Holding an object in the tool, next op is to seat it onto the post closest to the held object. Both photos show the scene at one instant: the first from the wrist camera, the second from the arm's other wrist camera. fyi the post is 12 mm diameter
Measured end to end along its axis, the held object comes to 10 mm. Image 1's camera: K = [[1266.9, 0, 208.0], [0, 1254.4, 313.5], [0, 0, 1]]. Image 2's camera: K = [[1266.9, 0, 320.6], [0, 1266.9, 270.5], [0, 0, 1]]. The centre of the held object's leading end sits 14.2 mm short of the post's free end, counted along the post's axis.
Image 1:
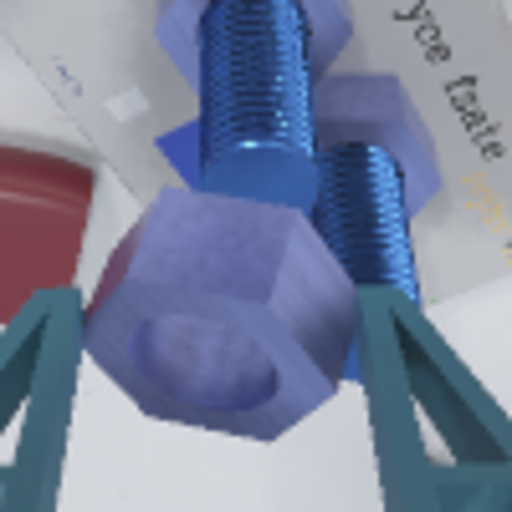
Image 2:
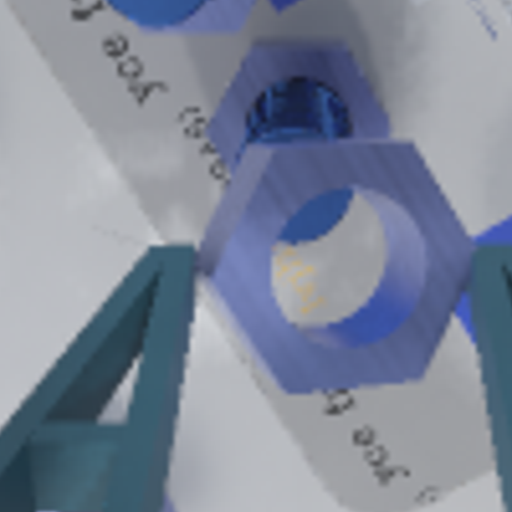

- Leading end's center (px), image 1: (235, 272)
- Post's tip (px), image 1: (259, 192)
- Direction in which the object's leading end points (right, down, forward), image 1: [0.27, -0.76, 0.58]
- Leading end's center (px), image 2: (316, 253)
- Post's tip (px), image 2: (292, 188)
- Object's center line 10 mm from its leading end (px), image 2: (349, 268)
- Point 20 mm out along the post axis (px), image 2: (285, 245)
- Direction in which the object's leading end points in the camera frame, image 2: [-0.26, -0.13, 0.96]
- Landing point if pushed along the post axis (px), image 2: (317, 211)
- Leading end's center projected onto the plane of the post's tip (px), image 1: (234, 172)

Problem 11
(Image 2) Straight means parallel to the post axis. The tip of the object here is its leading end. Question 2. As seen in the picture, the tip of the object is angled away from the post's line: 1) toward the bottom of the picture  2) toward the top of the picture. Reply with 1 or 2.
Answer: 1

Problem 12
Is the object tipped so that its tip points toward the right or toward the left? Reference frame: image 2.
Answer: Its tip points toward the left.

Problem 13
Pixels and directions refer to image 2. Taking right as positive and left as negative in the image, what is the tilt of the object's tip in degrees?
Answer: -16°

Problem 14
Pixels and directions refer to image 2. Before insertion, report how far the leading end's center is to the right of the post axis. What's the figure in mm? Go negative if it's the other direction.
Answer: 2

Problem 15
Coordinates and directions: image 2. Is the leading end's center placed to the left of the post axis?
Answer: No

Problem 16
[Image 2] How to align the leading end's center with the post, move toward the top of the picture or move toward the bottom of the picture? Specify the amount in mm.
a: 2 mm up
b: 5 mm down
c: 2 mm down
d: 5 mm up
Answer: a

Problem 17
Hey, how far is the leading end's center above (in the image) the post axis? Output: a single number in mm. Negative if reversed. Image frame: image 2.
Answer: -2

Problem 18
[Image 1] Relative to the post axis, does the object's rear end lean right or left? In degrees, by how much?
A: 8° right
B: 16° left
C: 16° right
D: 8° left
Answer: B

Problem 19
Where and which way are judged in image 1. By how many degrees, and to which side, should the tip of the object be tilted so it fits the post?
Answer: 16° to the left

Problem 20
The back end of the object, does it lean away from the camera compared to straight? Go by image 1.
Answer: Yes

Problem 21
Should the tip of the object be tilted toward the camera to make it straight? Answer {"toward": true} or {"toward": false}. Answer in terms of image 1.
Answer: {"toward": false}

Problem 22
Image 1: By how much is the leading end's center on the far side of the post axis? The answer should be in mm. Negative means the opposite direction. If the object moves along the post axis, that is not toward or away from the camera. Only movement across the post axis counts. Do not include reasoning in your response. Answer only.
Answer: -2

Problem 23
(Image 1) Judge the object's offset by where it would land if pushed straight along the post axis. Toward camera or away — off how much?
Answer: 2 mm toward the camera.
